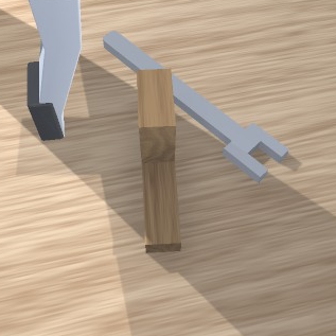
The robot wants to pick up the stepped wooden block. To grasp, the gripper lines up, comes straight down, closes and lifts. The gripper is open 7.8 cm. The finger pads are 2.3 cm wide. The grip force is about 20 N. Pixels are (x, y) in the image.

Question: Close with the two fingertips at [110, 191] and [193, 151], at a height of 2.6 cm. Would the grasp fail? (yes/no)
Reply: yes
